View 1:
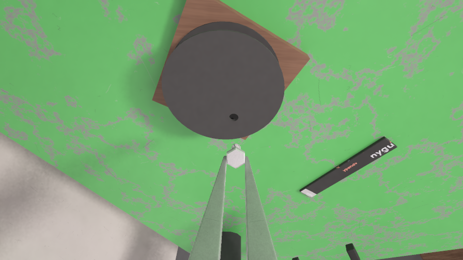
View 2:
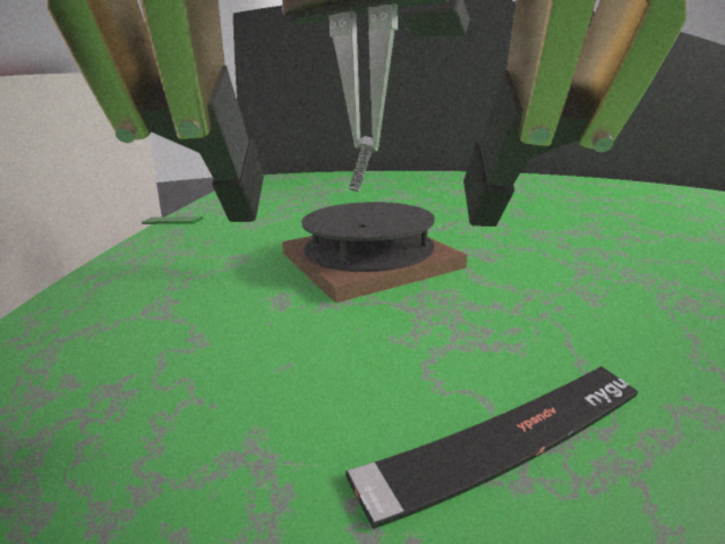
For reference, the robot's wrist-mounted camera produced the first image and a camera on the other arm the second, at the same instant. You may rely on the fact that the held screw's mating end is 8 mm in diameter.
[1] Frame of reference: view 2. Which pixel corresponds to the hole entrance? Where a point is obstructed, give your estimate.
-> (361, 226)
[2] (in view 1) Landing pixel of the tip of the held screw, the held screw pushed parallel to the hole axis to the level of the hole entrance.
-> (236, 126)
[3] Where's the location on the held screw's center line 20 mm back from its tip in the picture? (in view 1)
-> (235, 152)
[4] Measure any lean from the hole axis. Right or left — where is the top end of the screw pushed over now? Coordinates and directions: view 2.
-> It is pushed over to the right.
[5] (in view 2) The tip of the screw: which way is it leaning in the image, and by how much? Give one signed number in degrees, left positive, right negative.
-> 19°
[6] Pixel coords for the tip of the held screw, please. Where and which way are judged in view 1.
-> (236, 147)
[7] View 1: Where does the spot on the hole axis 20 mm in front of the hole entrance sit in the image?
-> (233, 131)
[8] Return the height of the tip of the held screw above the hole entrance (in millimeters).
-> 29
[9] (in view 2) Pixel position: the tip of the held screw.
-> (353, 189)
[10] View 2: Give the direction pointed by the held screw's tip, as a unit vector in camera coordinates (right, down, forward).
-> [-0.28, 0.95, -0.10]
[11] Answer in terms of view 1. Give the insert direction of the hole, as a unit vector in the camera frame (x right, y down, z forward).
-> [0.03, -0.64, 0.77]
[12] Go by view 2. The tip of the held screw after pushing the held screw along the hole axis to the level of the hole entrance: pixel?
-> (355, 230)
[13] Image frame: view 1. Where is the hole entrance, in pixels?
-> (233, 117)
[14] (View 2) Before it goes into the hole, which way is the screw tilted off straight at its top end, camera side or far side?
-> Far side
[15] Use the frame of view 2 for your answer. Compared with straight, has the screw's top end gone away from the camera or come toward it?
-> Away
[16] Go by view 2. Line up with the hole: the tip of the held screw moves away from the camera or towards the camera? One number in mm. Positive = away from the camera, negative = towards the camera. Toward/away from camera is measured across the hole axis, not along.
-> 11
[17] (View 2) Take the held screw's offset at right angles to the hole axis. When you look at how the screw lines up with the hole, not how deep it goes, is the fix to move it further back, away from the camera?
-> Yes
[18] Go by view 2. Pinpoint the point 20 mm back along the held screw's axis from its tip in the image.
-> (362, 163)
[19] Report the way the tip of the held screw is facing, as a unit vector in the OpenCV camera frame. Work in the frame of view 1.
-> [0.03, -0.11, 0.99]
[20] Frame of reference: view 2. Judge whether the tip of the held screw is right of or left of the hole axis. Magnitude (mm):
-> 4 mm left
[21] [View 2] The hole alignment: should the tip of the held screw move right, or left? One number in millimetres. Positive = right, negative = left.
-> 4
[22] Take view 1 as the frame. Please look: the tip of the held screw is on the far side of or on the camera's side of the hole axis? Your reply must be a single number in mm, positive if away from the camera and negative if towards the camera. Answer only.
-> 11
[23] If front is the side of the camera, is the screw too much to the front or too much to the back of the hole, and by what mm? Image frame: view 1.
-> Too much to the back, 11 mm.
